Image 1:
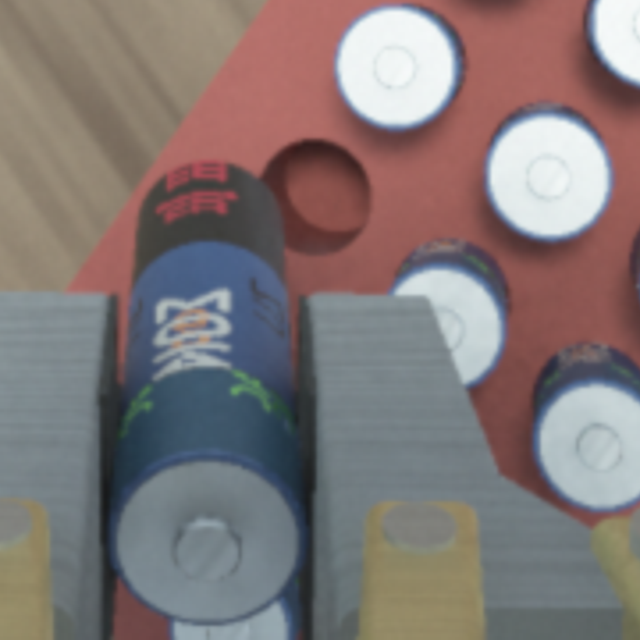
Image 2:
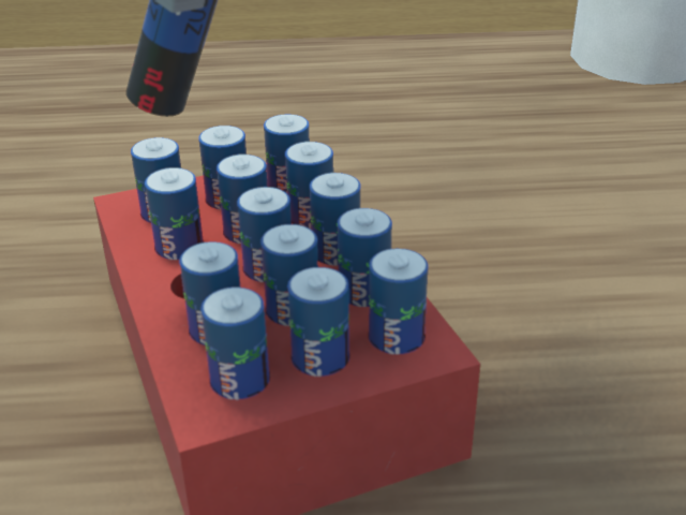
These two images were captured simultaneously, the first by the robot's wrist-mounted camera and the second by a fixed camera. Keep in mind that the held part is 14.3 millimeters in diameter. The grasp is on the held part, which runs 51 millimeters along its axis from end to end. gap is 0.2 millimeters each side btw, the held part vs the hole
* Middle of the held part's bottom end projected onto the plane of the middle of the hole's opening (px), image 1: [285, 177]
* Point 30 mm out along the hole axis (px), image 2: [184, 190]
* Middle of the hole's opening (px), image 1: [314, 196]
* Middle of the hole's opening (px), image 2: [196, 283]
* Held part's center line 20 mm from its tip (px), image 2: [176, 26]
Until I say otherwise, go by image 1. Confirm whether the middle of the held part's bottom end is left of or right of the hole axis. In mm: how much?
Left, 3.7 mm
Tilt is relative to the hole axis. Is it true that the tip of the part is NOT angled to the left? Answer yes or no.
no
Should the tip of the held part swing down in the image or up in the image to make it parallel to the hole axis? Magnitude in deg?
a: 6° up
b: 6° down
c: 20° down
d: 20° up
c
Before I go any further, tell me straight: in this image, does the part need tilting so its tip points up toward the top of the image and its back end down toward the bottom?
No
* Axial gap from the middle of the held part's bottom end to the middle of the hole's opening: 56.1 mm
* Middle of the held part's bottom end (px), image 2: [155, 100]
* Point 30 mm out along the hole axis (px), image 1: [282, 222]
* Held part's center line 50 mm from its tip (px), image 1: [207, 542]
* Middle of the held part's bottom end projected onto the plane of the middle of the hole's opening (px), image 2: [181, 287]
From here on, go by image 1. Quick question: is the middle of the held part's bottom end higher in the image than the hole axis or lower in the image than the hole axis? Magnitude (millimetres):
Higher, 2.4 mm
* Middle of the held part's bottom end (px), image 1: [209, 226]
